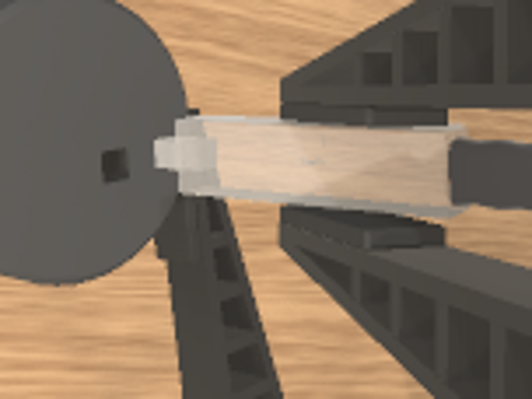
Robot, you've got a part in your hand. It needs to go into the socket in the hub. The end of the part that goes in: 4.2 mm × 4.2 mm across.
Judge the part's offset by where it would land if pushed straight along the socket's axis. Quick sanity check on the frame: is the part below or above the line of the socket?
Above
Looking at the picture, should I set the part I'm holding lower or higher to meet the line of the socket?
lower
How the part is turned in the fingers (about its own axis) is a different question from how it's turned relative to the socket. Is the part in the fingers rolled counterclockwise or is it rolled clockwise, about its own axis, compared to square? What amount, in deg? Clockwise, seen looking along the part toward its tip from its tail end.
Can't tell exactly from this view: somewhere between 14° clockwise and 22° counterclockwise. A closer look or another angle would help.
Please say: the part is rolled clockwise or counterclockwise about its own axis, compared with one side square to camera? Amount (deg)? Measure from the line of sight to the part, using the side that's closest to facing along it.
Can't tell exactly from this view: probably between 10° clockwise and 26° counterclockwise. A closer look or another angle would help.
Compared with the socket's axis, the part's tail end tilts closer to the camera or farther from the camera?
Farther
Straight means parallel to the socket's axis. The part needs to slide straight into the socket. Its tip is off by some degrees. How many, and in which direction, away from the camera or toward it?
12 degrees, toward the camera.
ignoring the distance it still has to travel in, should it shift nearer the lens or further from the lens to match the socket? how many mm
nearer the lens, 1 mm
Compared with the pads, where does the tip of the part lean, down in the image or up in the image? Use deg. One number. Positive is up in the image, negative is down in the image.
1
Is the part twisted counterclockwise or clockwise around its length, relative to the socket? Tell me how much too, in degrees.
Can't tell exactly from this view: somewhere between 8° clockwise and 28° counterclockwise. A closer look or another angle would help.
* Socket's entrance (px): (115, 165)
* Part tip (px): (163, 151)
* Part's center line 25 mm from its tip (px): (304, 161)
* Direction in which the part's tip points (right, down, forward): [-0.85, -0.01, 0.53]
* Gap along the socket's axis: 10 mm
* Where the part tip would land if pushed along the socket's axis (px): (124, 148)
